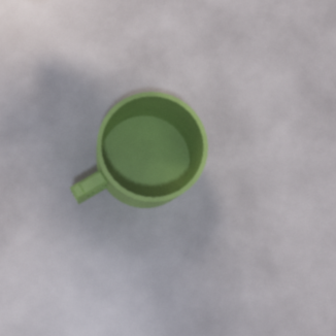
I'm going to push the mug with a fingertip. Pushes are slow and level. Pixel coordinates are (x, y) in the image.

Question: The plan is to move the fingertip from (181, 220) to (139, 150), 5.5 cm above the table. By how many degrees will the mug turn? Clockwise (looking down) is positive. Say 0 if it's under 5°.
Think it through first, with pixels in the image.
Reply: In the image, it goes mostly up.
The center of mass is at (141, 158). Projected to the push's height, it's at (143, 154).
The push's line passes through the center of mass.
Pushing up, through the center of mass, slides it with almost no turn.
Answer: 0
